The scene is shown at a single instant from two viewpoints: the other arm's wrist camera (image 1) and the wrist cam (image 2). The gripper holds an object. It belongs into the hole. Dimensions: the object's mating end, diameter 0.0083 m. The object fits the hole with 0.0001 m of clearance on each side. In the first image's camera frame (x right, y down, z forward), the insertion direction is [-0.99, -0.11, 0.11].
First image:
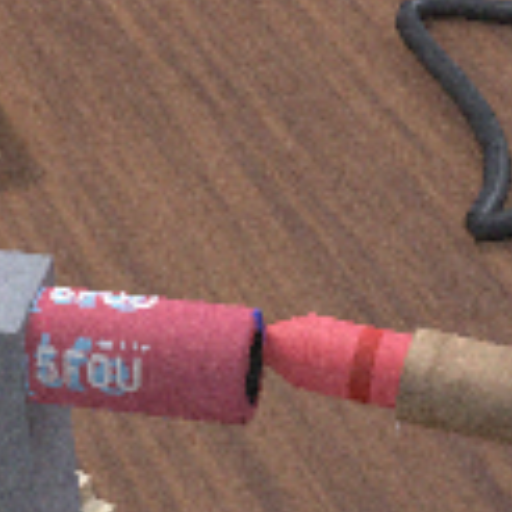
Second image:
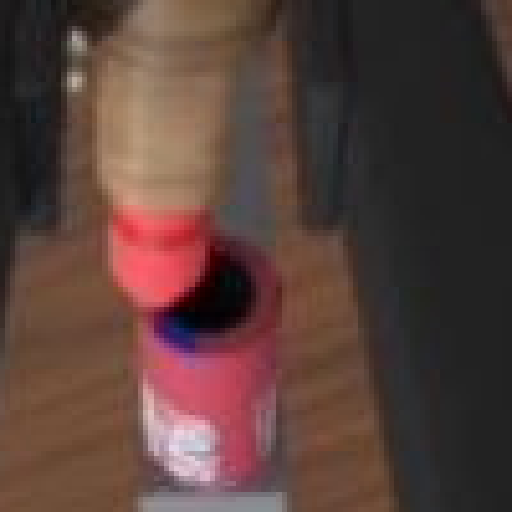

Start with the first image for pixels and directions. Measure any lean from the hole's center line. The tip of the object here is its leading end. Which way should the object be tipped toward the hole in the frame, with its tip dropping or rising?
dropping
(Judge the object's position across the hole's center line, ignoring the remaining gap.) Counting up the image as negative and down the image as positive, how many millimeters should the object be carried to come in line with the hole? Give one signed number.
+3 mm
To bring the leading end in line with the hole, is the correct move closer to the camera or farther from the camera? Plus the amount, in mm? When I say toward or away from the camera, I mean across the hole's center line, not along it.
4 mm closer
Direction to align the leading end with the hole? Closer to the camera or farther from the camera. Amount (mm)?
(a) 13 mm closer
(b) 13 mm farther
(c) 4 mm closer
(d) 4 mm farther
c
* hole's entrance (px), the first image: (254, 367)
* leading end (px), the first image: (266, 343)
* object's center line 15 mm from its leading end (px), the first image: (399, 372)
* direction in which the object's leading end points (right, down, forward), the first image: [-0.97, -0.21, 0.11]
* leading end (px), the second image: (155, 288)
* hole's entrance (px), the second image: (209, 291)
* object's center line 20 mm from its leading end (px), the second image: (165, 133)
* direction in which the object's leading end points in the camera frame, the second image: [-0.05, 0.78, 0.62]
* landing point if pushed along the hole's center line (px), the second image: (155, 290)
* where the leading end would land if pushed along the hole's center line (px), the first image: (263, 342)
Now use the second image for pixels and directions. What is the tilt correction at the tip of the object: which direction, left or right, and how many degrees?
Right, 4°
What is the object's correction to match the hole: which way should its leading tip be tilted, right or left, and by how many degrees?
Right, 4 degrees
